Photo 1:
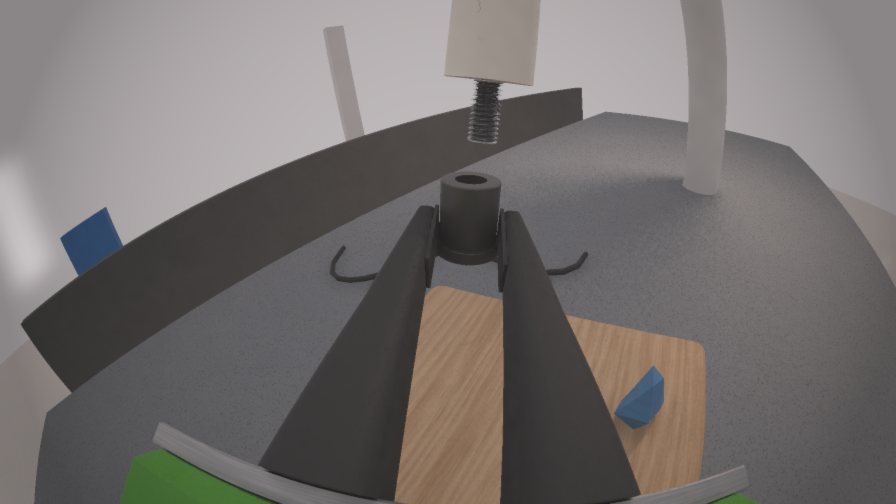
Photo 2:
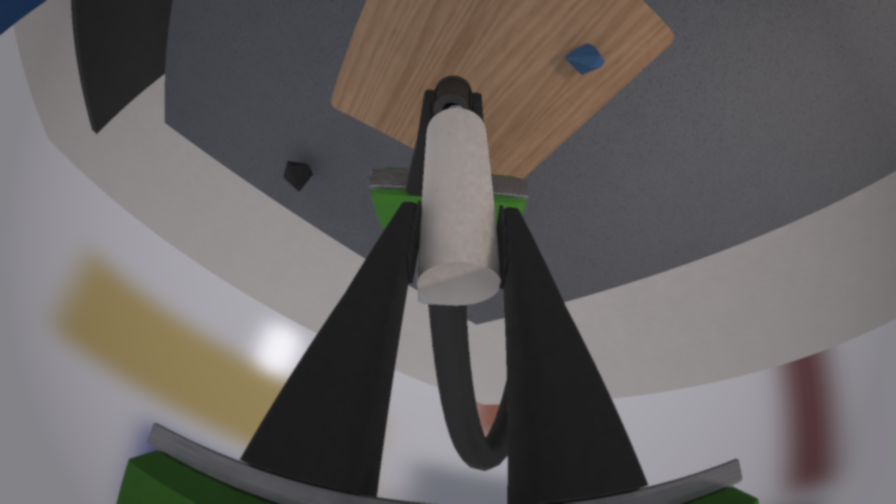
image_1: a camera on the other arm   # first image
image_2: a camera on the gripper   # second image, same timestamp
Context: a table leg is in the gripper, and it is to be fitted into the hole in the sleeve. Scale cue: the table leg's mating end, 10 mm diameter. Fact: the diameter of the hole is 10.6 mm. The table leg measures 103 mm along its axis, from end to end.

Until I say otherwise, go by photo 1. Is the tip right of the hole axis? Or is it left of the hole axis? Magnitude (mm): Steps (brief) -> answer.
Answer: Tip at [482, 141], hole at [471, 179]
Gap along the axis ≈ 11.8 mm
Pushed straight in, it lands at [479, 175]
Its miss has a component of 8.6 px right
Scale that way ≈ 3.03 px/mm
Offset = 8.6 / 3.03 = 2.8 mm
=> 2.8 mm right
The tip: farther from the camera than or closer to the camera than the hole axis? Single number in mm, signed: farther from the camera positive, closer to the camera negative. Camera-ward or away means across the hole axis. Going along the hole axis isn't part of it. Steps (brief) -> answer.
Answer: Photo 1: tip at [482, 141], hole at [471, 179]
Photo 2: tip at [456, 113], hole at [451, 110]
Let g be the gap along the axis, d the offset away from photo 1's camera, and s the offset to the right in photo 1
s ≈ 2.8 mm
In photo 1 it looks 12.7 mm out along the axis: 0.96 g + 0.29 d = 12.7
In photo 2 it looks 1.2 mm out along the axis: 0.48 g - 0.88 d - 0.04 s = 1.2
Solving: g = 11.7 mm, d = 4.9 mm
=> 4.9
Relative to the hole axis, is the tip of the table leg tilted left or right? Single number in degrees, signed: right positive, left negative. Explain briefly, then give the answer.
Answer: Tip at [482, 141]
30 mm back along its center line: [491, 51]
If it were straight, that would be at [486, 50]
The difference has a component of 5.2 px right
At about 3.24 px/mm, that's 5.2 / 3.24 = 1.6 mm
Its back end leans asin(1.6 / 30) = 3° that way, so its tip points left
=> -3
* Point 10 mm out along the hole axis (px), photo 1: [472, 149]
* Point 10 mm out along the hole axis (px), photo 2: [450, 119]
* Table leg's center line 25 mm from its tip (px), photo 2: [456, 138]
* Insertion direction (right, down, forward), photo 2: [0.06, -0.80, 0.60]
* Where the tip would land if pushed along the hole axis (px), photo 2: [456, 103]
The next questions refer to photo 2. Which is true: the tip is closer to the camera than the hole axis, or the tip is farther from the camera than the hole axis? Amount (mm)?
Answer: 5.0 mm closer
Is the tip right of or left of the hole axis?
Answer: Right
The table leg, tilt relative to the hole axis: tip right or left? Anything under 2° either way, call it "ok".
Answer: Left
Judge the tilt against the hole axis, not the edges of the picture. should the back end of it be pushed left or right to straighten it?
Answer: left
